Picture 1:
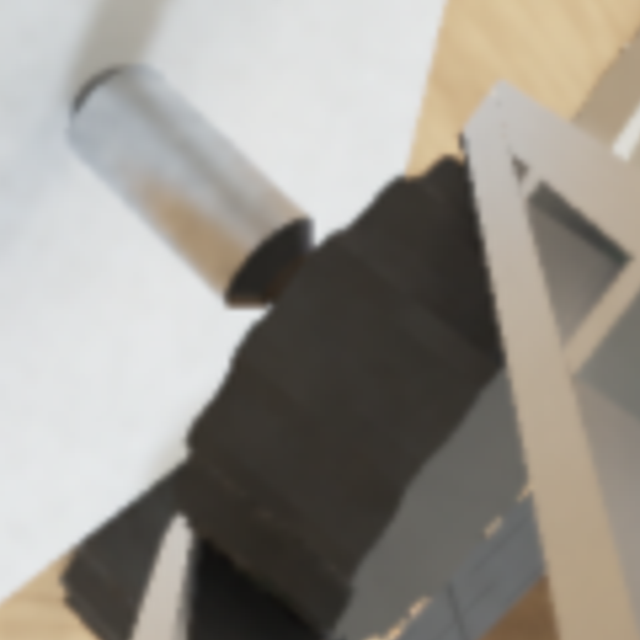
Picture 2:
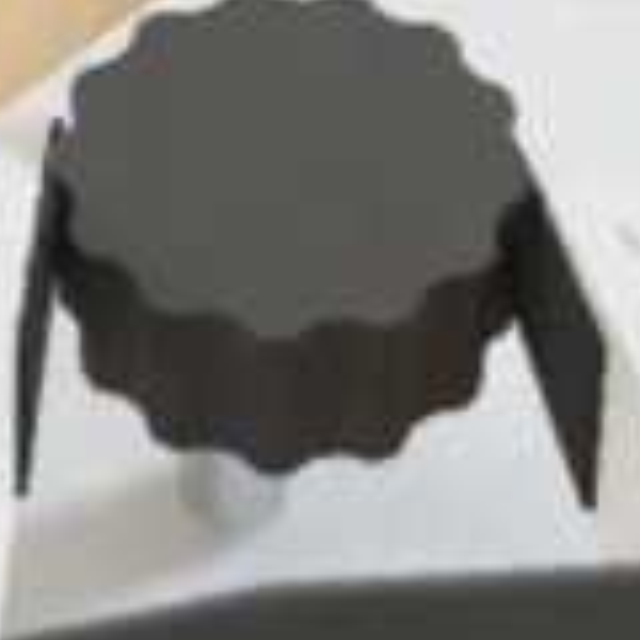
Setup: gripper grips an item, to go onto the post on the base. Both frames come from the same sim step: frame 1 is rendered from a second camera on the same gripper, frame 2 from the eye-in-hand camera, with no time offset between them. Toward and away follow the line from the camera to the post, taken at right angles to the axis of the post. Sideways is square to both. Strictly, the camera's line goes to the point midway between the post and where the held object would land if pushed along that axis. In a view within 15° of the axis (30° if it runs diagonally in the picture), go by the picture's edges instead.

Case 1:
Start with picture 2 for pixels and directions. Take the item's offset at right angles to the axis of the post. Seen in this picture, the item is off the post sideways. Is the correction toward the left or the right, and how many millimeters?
Toward the left, 1.4 mm
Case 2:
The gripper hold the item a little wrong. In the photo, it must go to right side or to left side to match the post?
Left side
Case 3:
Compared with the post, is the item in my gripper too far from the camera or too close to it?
It's too far from the camera.
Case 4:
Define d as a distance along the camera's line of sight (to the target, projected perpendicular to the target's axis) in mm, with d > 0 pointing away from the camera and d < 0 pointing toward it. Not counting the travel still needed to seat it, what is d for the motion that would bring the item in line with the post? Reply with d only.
-1.4
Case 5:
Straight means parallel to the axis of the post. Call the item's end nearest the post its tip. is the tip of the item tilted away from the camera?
no
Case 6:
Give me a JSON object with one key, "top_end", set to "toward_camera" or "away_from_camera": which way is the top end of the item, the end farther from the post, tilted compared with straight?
{"top_end": "away_from_camera"}
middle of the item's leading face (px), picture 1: x=326, y=343
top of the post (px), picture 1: x=287, y=281
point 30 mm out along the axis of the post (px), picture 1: x=611, y=598
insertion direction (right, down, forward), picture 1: [-0.68, -0.63, 0.37]
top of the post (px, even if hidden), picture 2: x=257, y=338
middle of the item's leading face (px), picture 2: x=286, y=286
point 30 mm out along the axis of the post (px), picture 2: x=305, y=43
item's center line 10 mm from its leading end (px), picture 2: x=287, y=187
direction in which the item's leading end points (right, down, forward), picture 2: [0.01, 0.74, 0.67]
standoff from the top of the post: 0.0045 m
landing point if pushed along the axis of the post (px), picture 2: x=279, y=326
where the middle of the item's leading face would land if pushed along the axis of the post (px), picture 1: x=281, y=298
